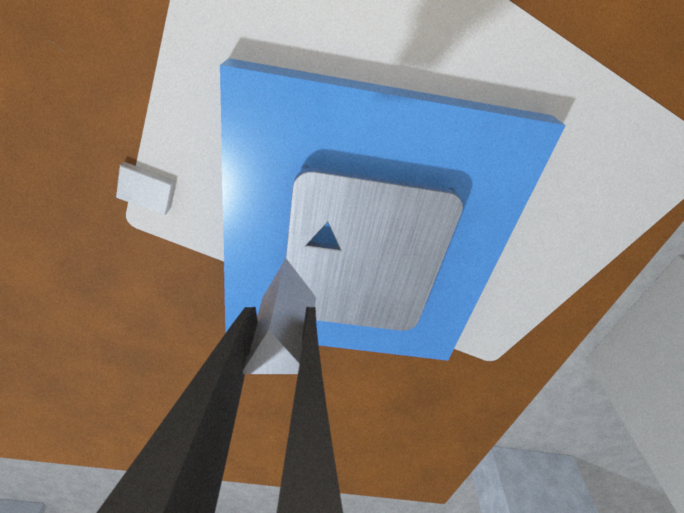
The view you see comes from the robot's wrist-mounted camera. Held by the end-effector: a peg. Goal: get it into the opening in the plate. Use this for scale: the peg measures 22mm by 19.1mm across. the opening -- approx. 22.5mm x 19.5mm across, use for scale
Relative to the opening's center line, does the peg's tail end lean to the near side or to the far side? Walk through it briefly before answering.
If it were straight, the peg would be seen about 41° from end-on
It's seen about 37° from end-on
Its tail end leans 41 - 37 = 4° to the near side, so its tip points to the far side
Answer: near side

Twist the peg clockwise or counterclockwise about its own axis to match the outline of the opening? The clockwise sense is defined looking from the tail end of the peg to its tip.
clockwise

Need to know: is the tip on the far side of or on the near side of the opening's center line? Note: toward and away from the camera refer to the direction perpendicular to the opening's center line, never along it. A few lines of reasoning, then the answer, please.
Tip at (288, 284), opening at (324, 240)
Gap along the axis ≈ 81.8 mm
Pushed straight in, it lands at (305, 190)
Its miss has a component of 46.2 px to the near side
Scale that way ≈ 1.44 px/mm
Offset = 46.2 / 1.44 = 32.1 mm
Answer: near side
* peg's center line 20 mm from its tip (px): (281, 316)
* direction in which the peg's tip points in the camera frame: [0.00, -0.53, 0.85]
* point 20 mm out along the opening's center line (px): (323, 259)
